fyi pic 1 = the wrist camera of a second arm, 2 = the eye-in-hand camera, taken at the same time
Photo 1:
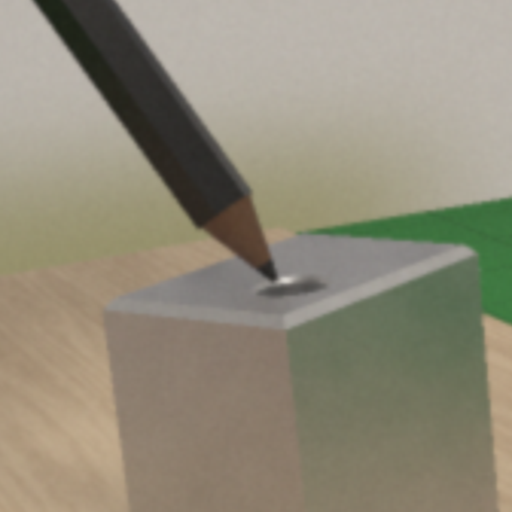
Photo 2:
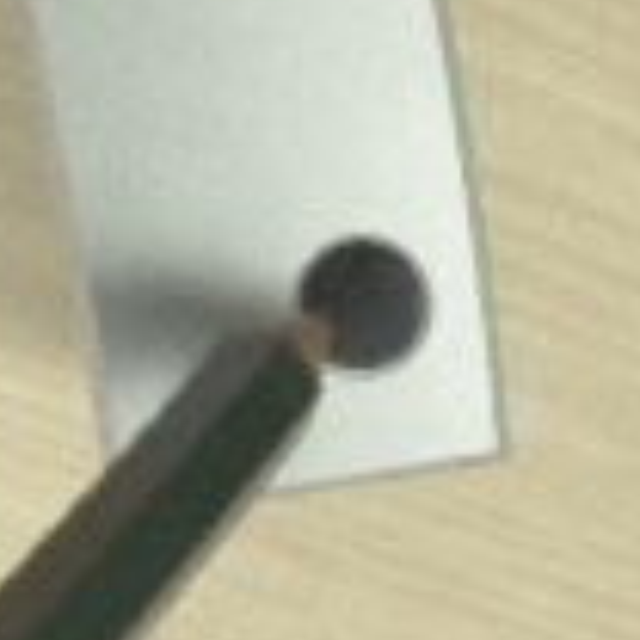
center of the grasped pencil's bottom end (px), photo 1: (275, 281)
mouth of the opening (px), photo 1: (291, 285)
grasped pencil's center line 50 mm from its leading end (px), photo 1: (84, 14)
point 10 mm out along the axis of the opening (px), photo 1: (284, 222)
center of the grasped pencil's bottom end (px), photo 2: (325, 313)
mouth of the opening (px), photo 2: (361, 308)
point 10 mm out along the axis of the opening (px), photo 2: (378, 337)
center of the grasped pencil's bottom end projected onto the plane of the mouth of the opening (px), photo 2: (324, 311)
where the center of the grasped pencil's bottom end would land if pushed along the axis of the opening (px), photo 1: (276, 284)
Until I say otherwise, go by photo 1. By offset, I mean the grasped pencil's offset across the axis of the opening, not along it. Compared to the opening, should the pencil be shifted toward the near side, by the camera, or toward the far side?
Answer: Toward the near side, 2.4 mm.
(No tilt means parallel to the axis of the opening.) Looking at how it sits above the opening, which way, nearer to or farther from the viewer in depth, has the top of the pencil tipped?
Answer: Away from the viewer
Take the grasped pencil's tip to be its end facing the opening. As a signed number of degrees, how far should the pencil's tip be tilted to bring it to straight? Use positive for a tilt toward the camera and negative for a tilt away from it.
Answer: -14°
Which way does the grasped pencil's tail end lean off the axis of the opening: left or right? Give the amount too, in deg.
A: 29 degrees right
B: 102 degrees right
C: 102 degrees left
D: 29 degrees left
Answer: D
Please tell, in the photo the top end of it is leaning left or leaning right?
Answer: left
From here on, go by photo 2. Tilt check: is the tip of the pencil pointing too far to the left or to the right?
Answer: right
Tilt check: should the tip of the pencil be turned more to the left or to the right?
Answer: left
